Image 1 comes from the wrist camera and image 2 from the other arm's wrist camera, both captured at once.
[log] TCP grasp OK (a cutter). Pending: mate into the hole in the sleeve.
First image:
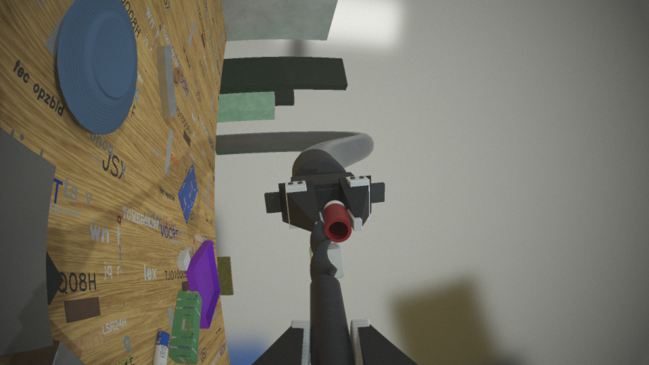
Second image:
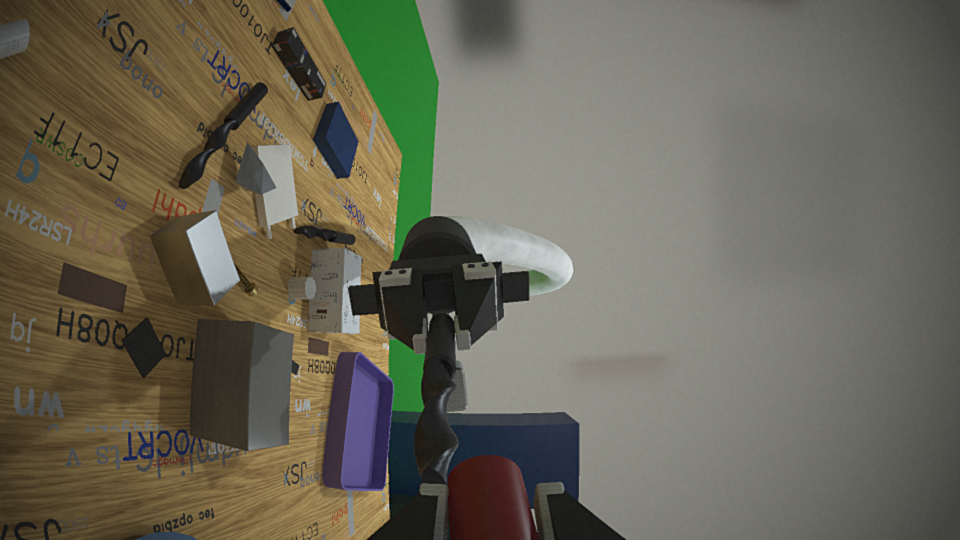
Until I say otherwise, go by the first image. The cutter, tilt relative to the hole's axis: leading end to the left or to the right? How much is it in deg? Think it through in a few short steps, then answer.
Leading end at (319, 229)
50 mm back along its center line: (323, 270)
If it were straight, that would be at (321, 274)
The difference has a component of 2.7 px to the right
At about 2.17 px/mm, that's 2.7 / 2.17 = 1.2 mm
Its back end leans asin(1.2 / 50) = 1° that way, so its leading end points to the left
Answer: Left, 1°
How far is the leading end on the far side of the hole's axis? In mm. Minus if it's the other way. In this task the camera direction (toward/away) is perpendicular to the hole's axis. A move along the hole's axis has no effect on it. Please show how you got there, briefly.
The first image: leading end at (319, 229), hole at (338, 230)
The second image: leading end at (434, 486), hole at (484, 481)
Let g be the gap along the axis, d the offset away from the first image's camera, and s the offset to the right in the first image
s ≈ -11.6 mm
In the first image it looks -2.9 mm out along the axis: 0.43 g + 0.9 d + 0.07 s = -2.9
In the second image it looks 0.4 mm out along the axis: 0.72 g + 0.68 d - 0.11 s = 0.4
Solving: g = 1.8 mm, d = -3.2 mm
Answer: -3.2
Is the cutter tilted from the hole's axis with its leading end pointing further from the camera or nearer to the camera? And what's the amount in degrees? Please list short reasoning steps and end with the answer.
If it were straight, the cutter would be seen about 25° from end-on
It's seen about 23° from end-on
Its back end leans 25 - 23 = 2° nearer to the camera, so its leading end points further from the camera
Answer: Further, 2°
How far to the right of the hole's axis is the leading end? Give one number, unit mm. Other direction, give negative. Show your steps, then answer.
Leading end at (319, 229), hole at (338, 230)
Gap along the axis ≈ 1.8 mm
Pushed straight in, it lands at (319, 228)
Its miss has a component of 18.1 px to the left
Scale that way ≈ 1.56 px/mm
Offset = 18.1 / 1.56 = 11.6 mm
Answer: -11.6
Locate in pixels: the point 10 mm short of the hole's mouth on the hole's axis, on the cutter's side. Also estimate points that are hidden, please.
(339, 237)
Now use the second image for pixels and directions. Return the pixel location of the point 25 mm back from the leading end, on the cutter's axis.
(437, 427)
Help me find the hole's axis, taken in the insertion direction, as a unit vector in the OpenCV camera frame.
[0.10, 0.25, -0.96]
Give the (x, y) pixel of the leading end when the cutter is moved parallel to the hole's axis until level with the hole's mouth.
(435, 491)
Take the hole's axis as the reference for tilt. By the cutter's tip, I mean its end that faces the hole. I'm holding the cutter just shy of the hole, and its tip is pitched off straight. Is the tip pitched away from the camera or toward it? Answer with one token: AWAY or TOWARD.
TOWARD
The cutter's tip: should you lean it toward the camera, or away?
away
